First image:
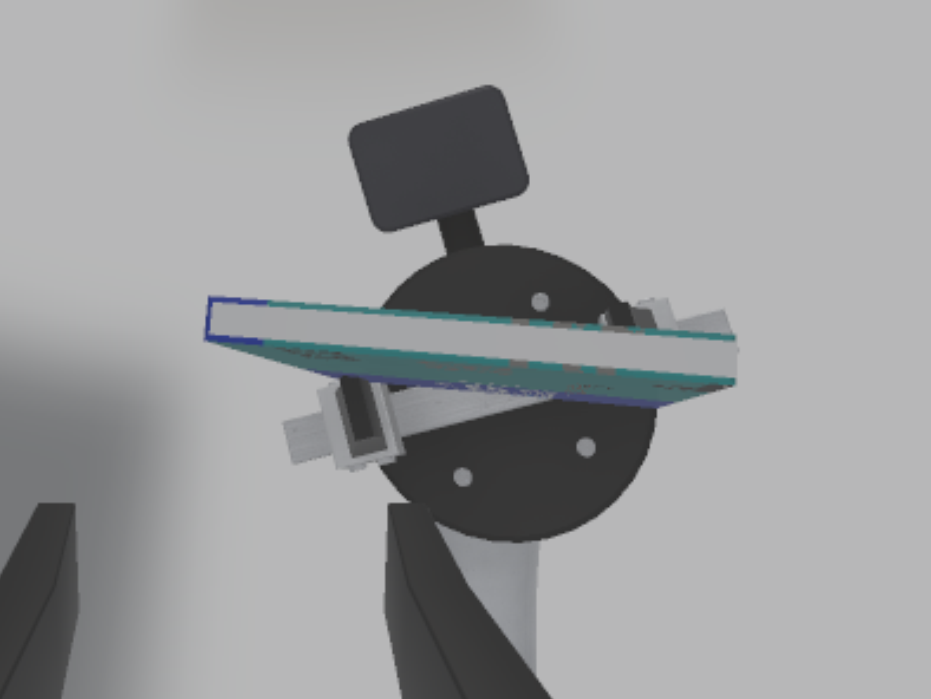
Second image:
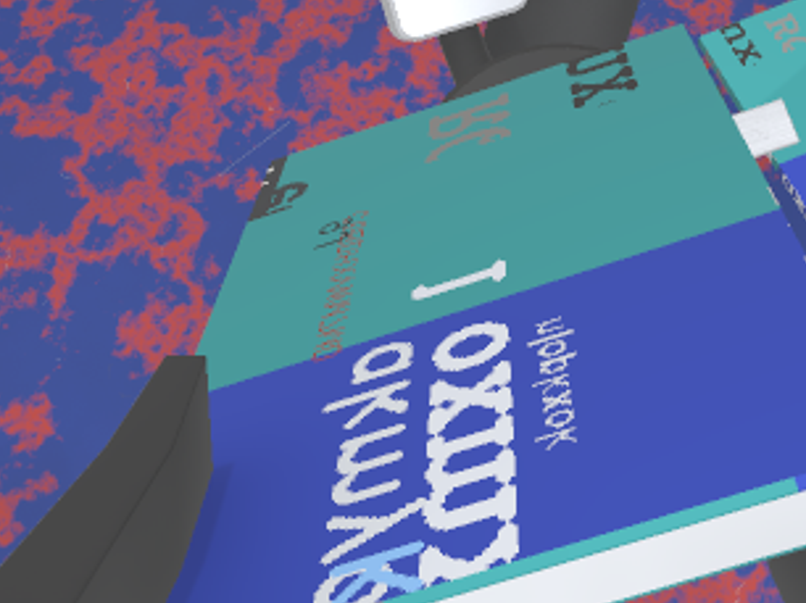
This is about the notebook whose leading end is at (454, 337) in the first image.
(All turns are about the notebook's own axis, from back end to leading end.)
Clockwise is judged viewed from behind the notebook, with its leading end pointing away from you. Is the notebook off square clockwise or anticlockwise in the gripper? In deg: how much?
anticlockwise, 19°

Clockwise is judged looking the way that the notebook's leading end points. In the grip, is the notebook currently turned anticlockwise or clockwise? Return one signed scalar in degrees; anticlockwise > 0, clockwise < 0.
+19
